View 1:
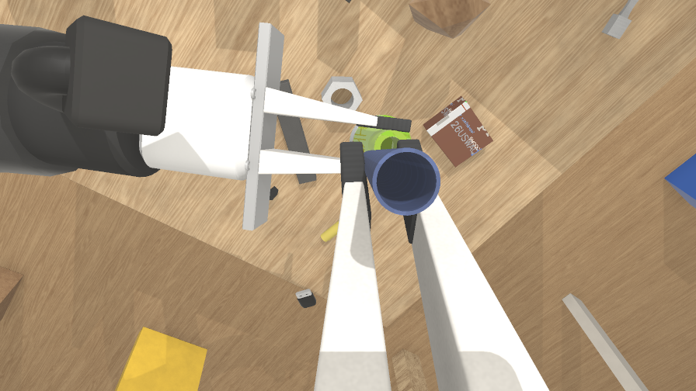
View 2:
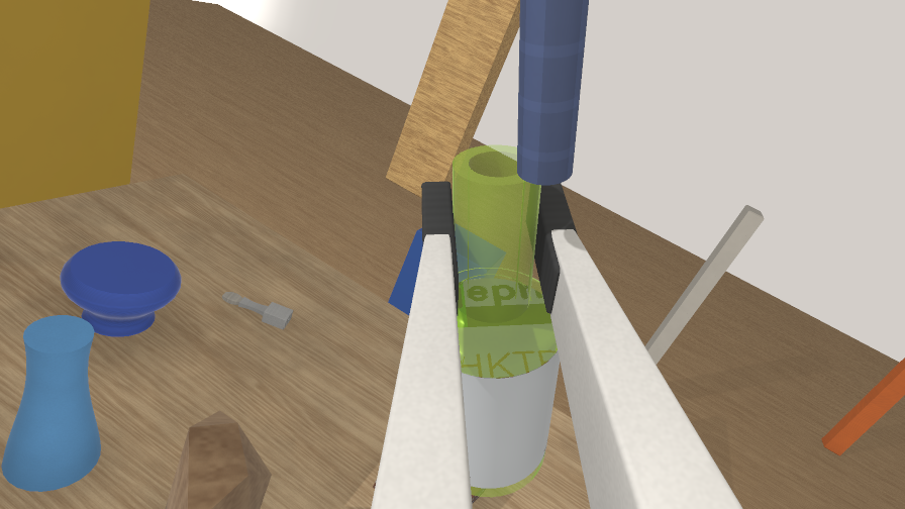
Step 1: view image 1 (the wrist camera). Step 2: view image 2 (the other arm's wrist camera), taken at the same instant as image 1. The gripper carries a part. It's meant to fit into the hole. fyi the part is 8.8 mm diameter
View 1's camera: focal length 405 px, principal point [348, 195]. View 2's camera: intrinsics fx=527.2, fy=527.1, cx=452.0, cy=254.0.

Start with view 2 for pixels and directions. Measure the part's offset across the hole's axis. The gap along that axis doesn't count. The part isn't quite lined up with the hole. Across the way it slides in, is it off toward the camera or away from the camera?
toward
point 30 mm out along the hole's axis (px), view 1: [403, 152]
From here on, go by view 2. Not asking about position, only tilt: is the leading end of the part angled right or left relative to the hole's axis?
right
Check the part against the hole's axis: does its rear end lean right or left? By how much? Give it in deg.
left, 2.3°
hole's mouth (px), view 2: [497, 163]
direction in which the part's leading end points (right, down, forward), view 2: [0.06, 0.77, 0.63]
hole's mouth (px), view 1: [391, 148]
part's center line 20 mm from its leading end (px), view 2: [551, 43]
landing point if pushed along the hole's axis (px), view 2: [542, 187]
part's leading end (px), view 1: [370, 160]
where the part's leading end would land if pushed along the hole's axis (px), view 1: [369, 159]
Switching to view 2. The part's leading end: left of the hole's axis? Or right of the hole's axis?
right
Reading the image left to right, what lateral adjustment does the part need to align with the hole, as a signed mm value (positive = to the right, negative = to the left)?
-8.0 mm
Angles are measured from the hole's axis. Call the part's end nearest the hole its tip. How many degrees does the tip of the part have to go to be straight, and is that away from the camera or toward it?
4.0°, toward the camera
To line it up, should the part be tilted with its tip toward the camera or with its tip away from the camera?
Tilt it 4.0° with its tip toward the camera.
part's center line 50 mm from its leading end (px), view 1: [375, 163]
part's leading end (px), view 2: [544, 170]
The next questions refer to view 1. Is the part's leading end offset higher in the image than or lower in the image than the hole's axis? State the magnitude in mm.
lower, 5.2 mm
